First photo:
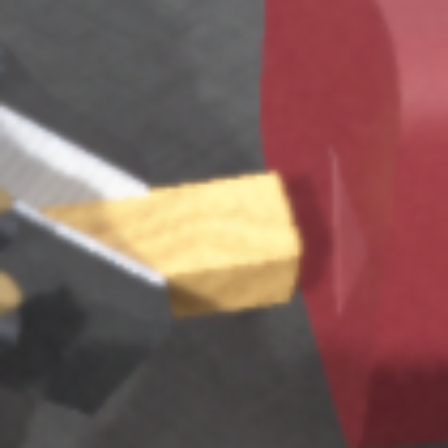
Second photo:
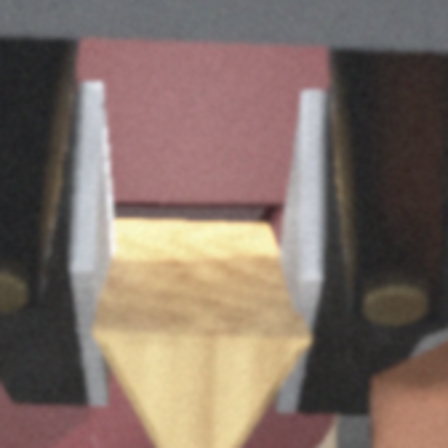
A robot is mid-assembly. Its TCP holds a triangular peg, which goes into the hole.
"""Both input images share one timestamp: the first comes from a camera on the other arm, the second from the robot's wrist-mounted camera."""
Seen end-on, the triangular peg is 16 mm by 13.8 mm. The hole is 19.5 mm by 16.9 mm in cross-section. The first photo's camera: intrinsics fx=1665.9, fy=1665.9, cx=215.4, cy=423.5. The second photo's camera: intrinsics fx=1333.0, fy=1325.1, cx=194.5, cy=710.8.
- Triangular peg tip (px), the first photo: [293, 242]
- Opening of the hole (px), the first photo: [344, 239]
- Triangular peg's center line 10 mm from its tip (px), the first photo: [211, 254]
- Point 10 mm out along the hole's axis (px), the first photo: [263, 244]
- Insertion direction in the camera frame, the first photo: [0.99, -0.08, 0.13]
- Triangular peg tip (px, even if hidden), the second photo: [190, 266]
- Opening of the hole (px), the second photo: [188, 261]
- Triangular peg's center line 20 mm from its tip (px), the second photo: [193, 309]
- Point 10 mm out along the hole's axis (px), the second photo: [189, 271]
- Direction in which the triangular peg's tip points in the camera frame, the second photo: [-0.02, -0.49, 0.87]
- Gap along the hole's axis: 6.3 mm
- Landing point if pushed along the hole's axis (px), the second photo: [189, 260]
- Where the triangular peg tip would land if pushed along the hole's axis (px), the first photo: [345, 239]
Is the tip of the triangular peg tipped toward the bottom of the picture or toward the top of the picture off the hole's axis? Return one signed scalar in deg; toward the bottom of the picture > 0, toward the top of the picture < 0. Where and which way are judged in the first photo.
-4.5
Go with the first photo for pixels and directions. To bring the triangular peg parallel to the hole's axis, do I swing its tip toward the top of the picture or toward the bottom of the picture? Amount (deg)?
4.5 deg down
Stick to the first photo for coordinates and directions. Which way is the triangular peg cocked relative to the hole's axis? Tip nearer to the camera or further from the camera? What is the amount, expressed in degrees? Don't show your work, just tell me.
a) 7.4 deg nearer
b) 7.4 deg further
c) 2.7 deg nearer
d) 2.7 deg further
c
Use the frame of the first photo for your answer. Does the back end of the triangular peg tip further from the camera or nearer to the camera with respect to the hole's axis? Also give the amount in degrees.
2.7 deg further
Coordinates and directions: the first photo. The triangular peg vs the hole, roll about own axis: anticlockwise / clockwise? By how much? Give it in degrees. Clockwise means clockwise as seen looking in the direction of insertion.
1.5 deg clockwise
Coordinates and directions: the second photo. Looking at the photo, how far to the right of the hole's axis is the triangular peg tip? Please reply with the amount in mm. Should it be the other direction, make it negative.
0.1
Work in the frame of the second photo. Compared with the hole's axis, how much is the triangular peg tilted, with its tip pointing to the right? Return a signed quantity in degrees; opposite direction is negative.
-0.5
